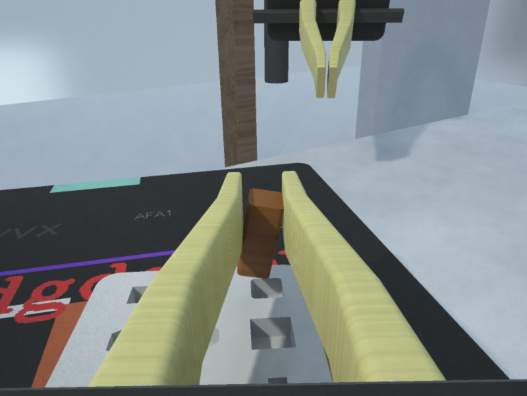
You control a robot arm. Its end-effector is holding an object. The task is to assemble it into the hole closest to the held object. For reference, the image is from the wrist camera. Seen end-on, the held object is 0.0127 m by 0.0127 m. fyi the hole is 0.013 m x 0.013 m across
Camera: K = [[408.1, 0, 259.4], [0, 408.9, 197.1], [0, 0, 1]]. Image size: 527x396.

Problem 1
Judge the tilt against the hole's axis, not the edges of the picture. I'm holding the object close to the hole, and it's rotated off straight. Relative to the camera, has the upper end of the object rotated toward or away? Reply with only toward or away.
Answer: toward

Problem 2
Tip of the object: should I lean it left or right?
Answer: Right.

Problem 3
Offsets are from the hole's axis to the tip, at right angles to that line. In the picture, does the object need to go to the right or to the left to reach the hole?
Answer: It needs to go to the right.
